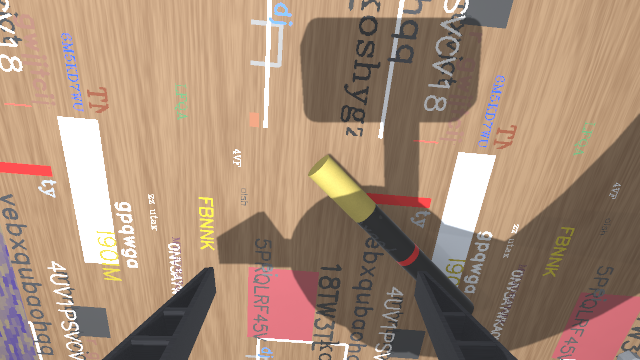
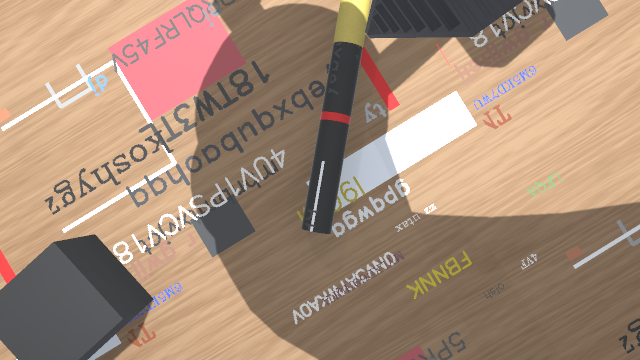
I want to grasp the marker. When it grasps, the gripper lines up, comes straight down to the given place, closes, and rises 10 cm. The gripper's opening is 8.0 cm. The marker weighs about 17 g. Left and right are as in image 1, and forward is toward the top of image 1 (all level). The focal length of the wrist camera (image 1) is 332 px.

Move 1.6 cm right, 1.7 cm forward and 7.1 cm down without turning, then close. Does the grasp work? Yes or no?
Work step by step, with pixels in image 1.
Open fingertips: [274, 177] and [413, 180]
Their height above the table: 0.5 cm
Way in: clear.
The fingers overlap it by 1.1 cm from their tips.
Width at the pads: 3.0 cm
Once gripped, the pads press on it head-on.
Weight: about 17 g
Center of mass: [396, 243], 5.7 cm horizontally from the middle of where it's gripped
The pads can hold that.
Answer: Yes

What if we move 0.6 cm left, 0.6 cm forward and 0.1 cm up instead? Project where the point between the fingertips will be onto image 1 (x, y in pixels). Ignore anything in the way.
[301, 271]

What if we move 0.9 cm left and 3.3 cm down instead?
[299, 238]

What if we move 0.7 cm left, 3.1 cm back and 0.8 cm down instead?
[301, 326]
